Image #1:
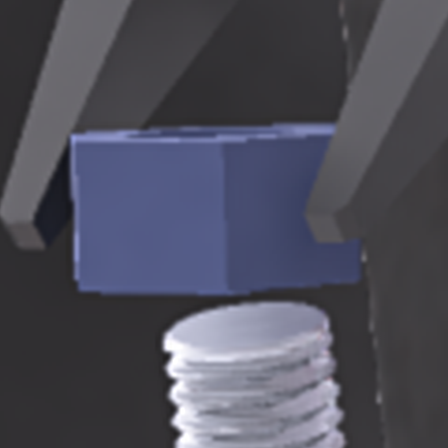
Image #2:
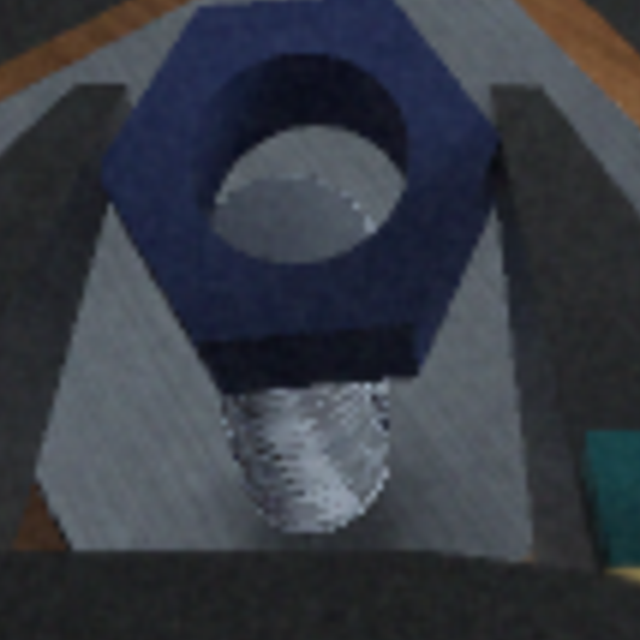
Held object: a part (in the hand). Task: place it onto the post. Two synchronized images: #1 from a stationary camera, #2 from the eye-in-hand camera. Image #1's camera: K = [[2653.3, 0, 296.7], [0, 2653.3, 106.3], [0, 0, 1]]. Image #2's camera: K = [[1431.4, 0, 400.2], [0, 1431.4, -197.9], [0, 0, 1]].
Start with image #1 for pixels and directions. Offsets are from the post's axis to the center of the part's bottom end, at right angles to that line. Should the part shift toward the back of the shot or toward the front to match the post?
Toward the front

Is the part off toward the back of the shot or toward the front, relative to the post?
Toward the back

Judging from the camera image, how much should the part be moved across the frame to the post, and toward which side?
3 mm toward the right

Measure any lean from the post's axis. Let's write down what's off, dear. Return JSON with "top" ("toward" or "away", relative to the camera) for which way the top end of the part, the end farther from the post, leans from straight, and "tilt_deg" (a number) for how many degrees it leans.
{"top": "away", "tilt_deg": 9}

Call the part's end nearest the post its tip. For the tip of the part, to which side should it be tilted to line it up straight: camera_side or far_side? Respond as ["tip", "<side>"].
["tip", "far_side"]

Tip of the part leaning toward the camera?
Yes

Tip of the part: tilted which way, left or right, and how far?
5° to the left

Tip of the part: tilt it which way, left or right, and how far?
5° to the right

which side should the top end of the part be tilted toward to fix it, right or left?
left
